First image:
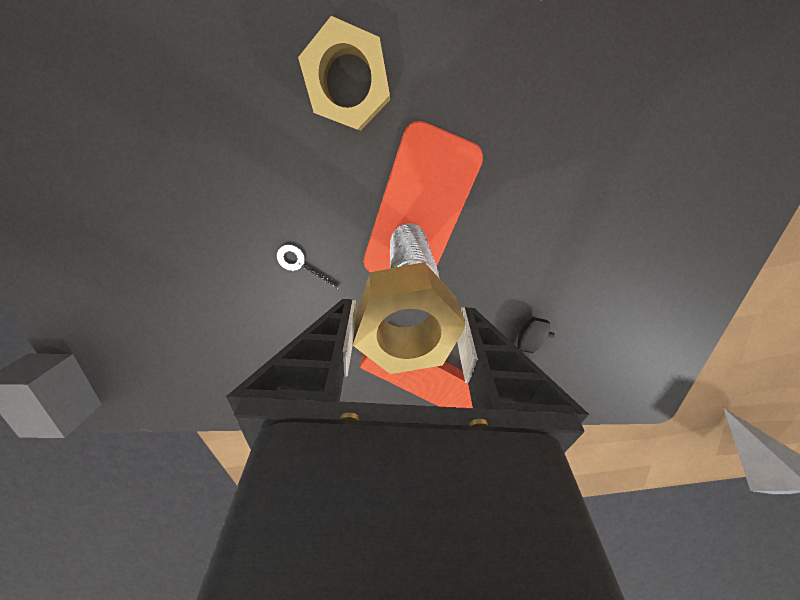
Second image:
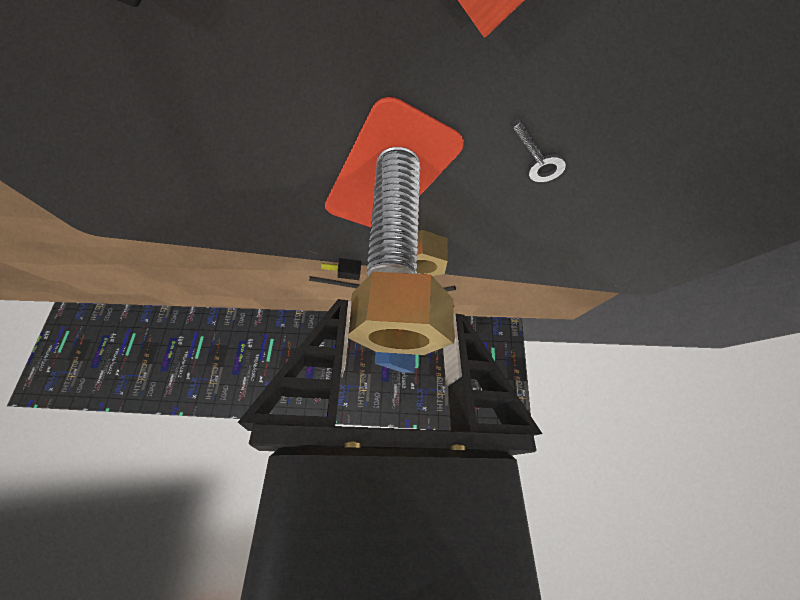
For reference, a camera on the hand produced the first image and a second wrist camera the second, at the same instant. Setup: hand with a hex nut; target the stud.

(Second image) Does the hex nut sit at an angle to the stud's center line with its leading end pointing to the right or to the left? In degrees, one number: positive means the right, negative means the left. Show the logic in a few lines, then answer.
Leading end at (402, 295)
20 mm back along its center line: (399, 339)
If it were straight, that would be at (400, 340)
The difference has a component of 1.4 px to the left
At about 2.43 px/mm, that's 1.4 / 2.43 = 0.6 mm
Its back end leans asin(0.6 / 20) = 2° that way, so its leading end points to the right
So: 2
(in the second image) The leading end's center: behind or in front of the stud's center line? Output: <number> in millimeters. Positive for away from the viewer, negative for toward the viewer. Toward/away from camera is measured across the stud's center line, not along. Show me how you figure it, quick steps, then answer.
The second image: leading end at (402, 295), stud at (391, 277)
The first image: leading end at (405, 305), stud at (414, 283)
Let g be the gap along the axis, d the offset away from the second image's camera, and s the offset to the right in the second image
s ≈ 5.4 mm
In the second image it looks 7.6 mm out along the axis: 0.91 g + 0.41 d - 0.01 s = 7.6
In the first image it looks 8.7 mm out along the axis: 0.42 g - 0.91 d - 0.03 s = 8.7
Solving: g = 10.6 mm, d = -4.8 mm
So: -4.8
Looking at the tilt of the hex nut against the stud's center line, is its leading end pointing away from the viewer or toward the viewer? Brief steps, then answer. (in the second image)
If it were straight, the hex nut would be seen about 69° from end-on
It's seen about 63° from end-on
Its back end leans 69 - 63 = 6° toward the viewer, so its leading end points away from the viewer
So: away
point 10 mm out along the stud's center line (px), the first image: (416, 293)
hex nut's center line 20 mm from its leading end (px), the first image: (408, 334)
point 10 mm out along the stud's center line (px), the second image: (390, 297)
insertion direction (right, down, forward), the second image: [0.05, -0.94, 0.34]
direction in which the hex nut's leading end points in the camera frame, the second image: [0.07, -0.90, 0.44]
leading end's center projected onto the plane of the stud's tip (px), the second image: (403, 273)
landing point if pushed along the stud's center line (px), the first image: (404, 294)
